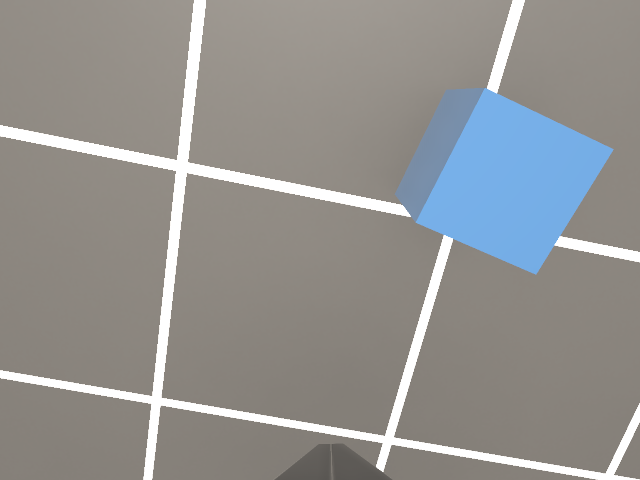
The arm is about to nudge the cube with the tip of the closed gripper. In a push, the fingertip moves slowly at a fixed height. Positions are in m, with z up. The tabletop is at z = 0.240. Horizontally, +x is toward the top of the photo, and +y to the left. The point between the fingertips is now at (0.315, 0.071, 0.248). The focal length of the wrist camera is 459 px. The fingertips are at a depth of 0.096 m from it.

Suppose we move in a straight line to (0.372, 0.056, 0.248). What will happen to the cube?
It slides, and turns clockwise by about 25° (seen from above).

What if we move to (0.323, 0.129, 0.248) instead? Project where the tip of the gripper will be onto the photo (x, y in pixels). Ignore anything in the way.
(43, 418)
